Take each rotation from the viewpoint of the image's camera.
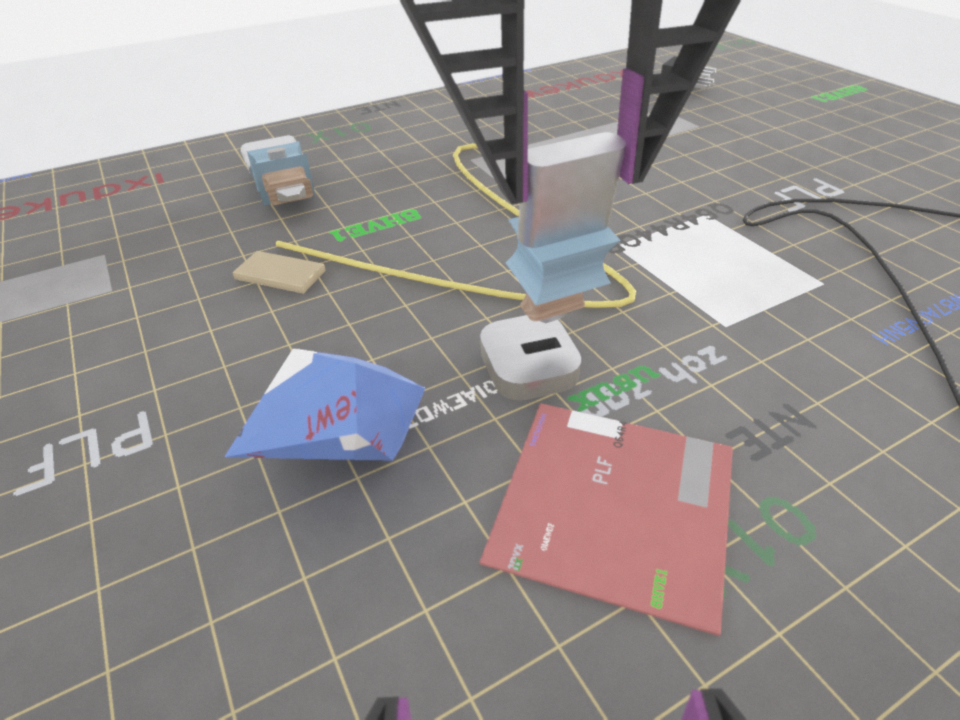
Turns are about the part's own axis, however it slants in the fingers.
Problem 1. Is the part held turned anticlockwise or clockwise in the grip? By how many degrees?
anticlockwise, 6.9 degrees
